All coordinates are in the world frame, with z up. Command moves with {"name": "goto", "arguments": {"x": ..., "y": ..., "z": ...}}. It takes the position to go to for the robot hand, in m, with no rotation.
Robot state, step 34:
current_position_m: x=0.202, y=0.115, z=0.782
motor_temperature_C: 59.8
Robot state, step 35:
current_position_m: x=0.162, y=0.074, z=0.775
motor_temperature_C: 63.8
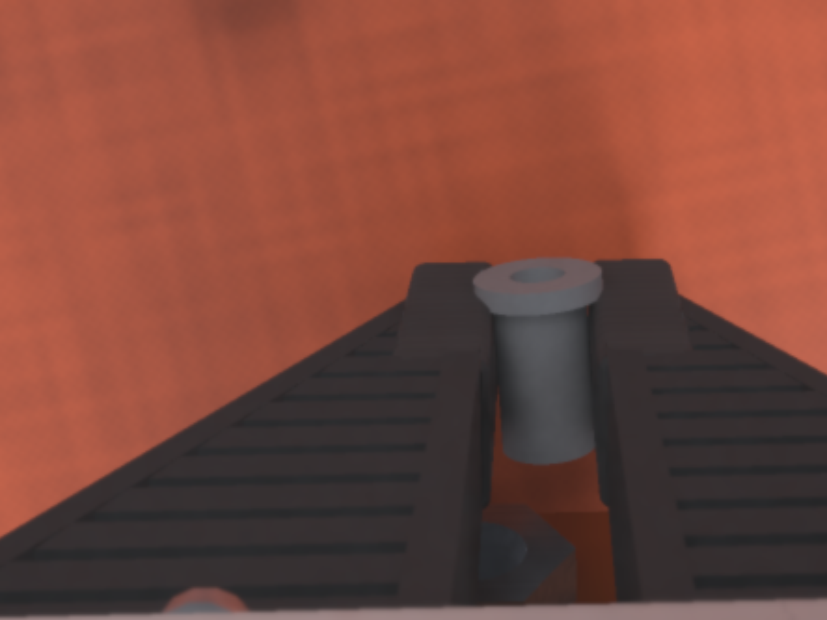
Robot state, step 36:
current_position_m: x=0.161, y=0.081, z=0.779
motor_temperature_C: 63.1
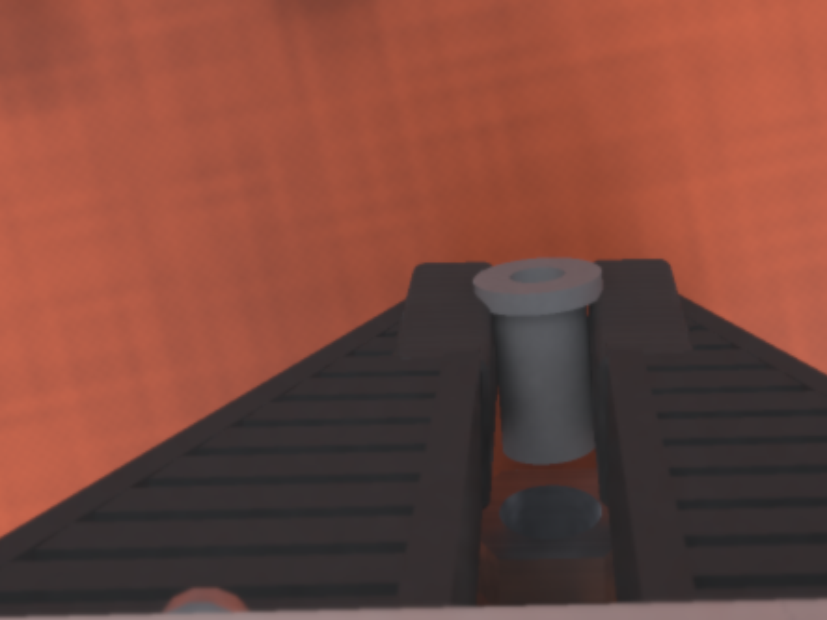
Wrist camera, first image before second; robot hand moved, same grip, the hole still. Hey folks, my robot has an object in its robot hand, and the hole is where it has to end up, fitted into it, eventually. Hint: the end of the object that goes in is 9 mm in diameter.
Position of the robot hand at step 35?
x=0.162, y=0.074, z=0.775

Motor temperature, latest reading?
63.1 C
